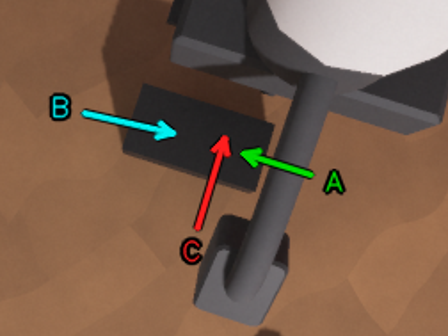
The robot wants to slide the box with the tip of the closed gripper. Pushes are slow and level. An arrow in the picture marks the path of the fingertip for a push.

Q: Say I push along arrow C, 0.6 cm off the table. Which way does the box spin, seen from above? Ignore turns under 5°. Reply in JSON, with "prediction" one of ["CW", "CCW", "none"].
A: {"prediction": "CCW"}
